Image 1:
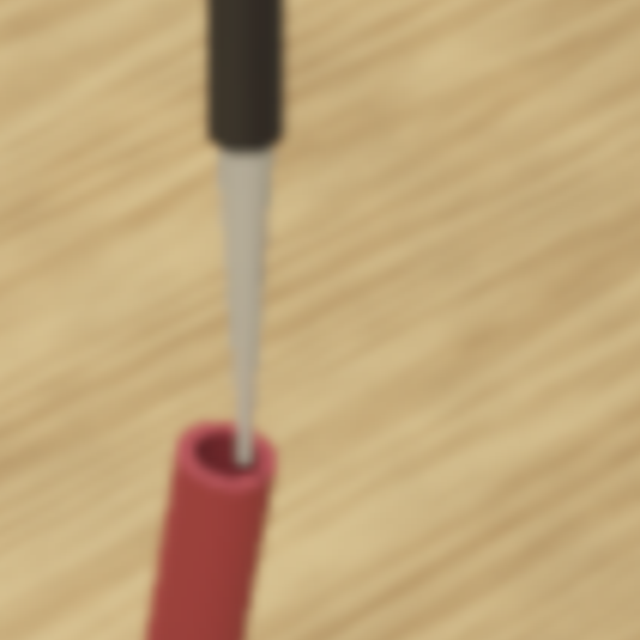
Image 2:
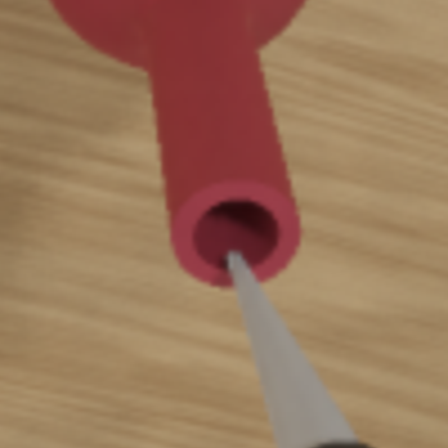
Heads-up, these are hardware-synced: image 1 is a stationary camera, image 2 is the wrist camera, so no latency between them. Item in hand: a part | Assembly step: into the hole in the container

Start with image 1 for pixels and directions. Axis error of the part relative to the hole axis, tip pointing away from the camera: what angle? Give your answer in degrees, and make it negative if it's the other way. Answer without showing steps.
-7.6
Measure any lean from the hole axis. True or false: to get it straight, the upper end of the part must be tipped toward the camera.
True
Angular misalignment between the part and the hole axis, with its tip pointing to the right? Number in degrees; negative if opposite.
+8.5
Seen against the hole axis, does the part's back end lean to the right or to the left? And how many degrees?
8.5 deg left
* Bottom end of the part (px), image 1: (245, 461)
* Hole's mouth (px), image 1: (227, 454)
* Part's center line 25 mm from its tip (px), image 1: (245, 302)
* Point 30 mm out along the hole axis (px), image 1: (256, 283)
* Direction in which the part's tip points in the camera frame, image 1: [0.06, 0.91, 0.42]
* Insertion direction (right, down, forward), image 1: [-0.06, 0.83, 0.56]
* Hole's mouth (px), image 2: (236, 235)
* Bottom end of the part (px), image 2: (234, 258)
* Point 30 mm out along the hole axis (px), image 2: (267, 407)
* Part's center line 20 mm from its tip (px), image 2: (269, 337)
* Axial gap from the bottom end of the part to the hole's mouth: 0 mm
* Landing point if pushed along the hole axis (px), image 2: (234, 257)
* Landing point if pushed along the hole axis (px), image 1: (244, 463)
